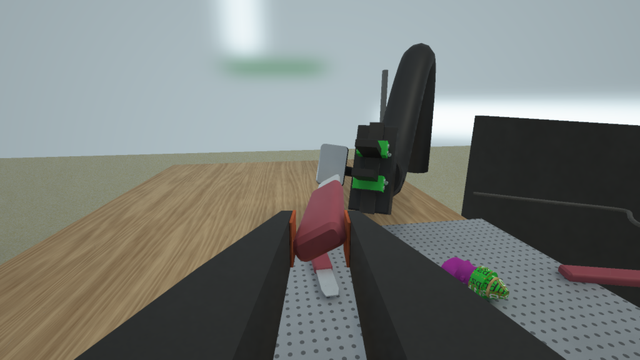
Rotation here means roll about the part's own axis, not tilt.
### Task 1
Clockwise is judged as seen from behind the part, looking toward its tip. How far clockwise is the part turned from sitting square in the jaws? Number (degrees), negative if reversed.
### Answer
-29.6

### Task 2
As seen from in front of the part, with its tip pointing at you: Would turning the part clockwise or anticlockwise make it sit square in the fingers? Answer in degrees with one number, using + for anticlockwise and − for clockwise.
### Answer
29.6
